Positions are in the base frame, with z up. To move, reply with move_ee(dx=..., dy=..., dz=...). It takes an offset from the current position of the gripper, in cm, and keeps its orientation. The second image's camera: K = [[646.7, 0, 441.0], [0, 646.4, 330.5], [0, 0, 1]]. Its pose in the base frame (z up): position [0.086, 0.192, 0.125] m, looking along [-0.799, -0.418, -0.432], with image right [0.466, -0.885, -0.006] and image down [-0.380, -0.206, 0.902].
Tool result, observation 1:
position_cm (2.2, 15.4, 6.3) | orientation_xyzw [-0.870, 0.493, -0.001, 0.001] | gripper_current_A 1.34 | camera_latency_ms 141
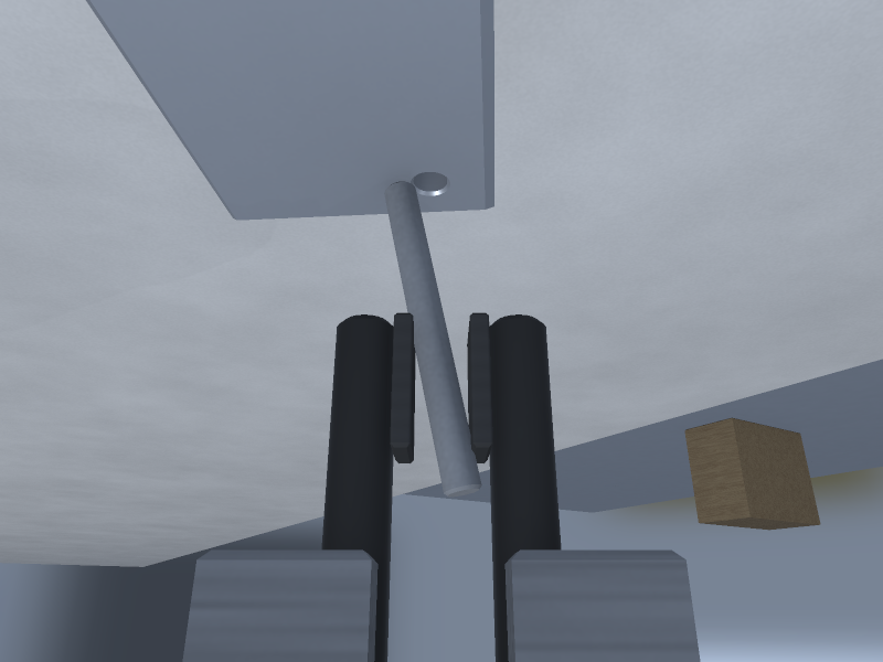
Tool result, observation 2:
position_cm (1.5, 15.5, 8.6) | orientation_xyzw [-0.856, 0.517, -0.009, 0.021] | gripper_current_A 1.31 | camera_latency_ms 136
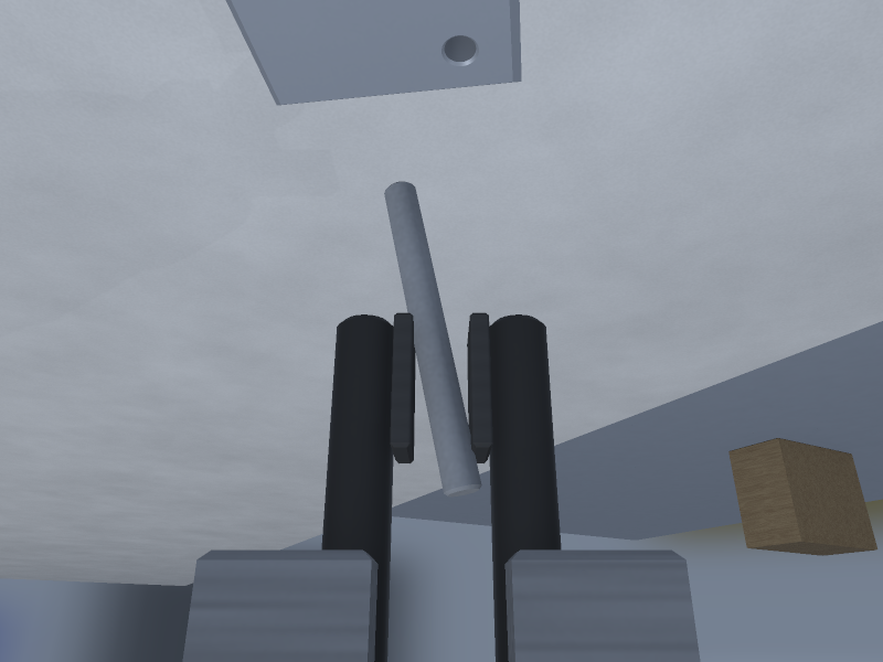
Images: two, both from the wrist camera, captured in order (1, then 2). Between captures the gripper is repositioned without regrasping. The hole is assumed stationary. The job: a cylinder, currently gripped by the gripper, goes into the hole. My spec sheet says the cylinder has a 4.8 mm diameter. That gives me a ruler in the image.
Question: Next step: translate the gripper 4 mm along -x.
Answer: move_ee(dx=-0.4, dy=0.0, dz=0.0)

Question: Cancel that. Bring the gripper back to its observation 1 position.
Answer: move_ee(dx=0.7, dy=-0.1, dz=-2.3)
